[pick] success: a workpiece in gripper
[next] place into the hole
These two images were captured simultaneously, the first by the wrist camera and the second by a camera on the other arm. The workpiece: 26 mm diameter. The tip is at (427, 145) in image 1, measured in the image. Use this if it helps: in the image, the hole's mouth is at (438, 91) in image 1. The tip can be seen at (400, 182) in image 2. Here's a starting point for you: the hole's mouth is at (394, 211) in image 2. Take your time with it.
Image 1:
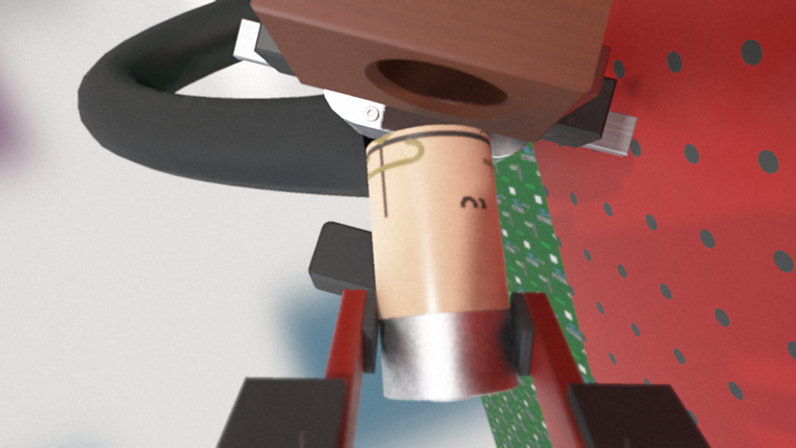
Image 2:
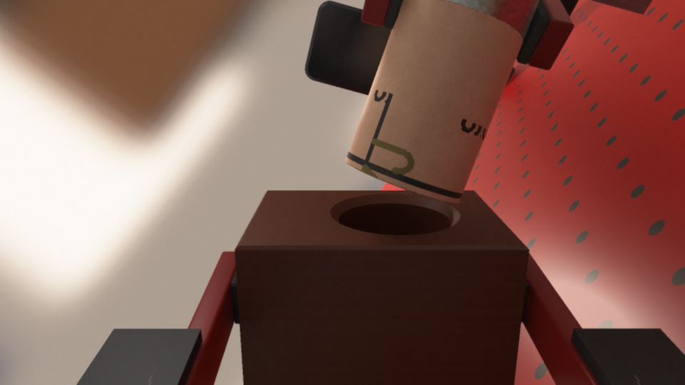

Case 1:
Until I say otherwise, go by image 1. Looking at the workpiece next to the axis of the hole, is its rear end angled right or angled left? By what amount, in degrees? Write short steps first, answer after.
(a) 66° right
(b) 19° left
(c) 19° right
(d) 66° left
Tip at (427, 145)
50 mm back along its center line: (450, 391)
If it were straight, that would be at (366, 378)
The difference has a component of 82.8 px right
At about 5.01 px/mm, that's 82.8 / 5.01 = 16.5 mm
Its rear end leans asin(16.5 / 50) = 19° that way, so its tip points left
Answer: c
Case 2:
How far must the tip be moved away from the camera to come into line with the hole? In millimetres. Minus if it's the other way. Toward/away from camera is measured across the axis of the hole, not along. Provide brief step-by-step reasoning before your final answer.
Image 1: tip at (427, 145), hole at (438, 91)
Image 2: tip at (400, 182), hole at (394, 211)
Let g be the gap along the axis, d the offset away from image 1's camera, and s the offset to the right in image 1
s ≈ 0.6 mm
In image 1 it looks 11.3 mm out along the axis: 0.96 g + 0.29 d = 11.3
In image 2 it looks 6.5 mm out along the axis: 0.95 g - 0.31 d + 0.02 s = 6.5
Solving: g = 9.4 mm, d = 7.9 mm
Answer: -7.9
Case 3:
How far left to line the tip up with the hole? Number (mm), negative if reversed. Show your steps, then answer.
Tip at (427, 145), hole at (438, 91)
Gap along the axis ≈ 9.4 mm
Pushed straight in, it lands at (439, 103)
Its miss has a component of 3.0 px right
Scale that way ≈ 4.88 px/mm
Offset = 3.0 / 4.88 = 0.6 mm
Answer: +0.6
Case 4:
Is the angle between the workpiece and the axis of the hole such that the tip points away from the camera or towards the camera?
Away
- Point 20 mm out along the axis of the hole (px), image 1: (413, 189)
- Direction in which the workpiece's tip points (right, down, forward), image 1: [-0.08, -0.98, 0.19]
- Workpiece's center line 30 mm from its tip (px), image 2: (451, 47)
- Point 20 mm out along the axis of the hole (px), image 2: (396, 128)
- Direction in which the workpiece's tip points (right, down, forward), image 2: [-0.33, 0.93, 0.14]
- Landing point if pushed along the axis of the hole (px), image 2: (399, 223)
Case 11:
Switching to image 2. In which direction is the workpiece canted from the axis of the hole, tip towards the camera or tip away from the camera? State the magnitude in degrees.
Towards, 9°
